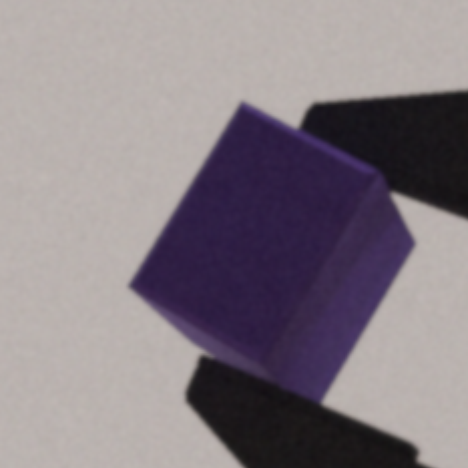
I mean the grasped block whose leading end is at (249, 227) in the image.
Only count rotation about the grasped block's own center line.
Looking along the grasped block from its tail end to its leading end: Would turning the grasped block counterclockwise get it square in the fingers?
No
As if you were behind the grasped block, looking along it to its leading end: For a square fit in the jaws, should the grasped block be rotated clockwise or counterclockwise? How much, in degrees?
8° clockwise
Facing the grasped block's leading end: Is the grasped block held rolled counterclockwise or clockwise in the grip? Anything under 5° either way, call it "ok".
Clockwise
